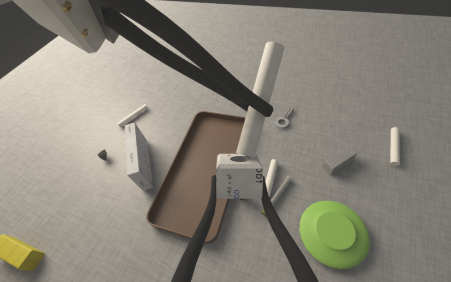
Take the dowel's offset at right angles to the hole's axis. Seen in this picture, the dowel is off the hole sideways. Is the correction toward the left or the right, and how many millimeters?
Toward the left, 3.5 mm
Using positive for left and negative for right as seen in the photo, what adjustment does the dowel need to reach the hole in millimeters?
+3.5 mm
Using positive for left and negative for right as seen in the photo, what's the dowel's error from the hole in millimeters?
-3.5 mm
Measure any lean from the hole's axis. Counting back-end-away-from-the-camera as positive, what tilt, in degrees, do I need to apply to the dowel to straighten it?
-13.4 degrees
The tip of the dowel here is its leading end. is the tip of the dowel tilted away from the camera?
no
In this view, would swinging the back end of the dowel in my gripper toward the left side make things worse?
No
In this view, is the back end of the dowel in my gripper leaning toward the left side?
No
